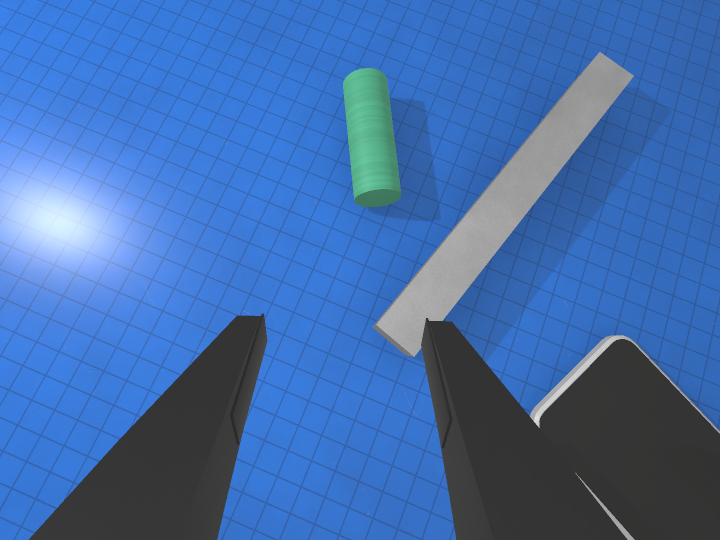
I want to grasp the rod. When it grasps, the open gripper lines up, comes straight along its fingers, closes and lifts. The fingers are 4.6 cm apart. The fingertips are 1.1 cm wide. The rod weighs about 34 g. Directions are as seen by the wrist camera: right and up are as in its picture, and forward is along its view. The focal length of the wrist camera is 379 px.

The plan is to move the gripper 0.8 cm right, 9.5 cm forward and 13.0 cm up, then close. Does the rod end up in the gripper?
No.

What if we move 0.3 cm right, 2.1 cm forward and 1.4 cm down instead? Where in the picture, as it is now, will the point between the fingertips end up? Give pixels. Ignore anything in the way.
(356, 359)

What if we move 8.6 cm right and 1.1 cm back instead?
(670, 335)
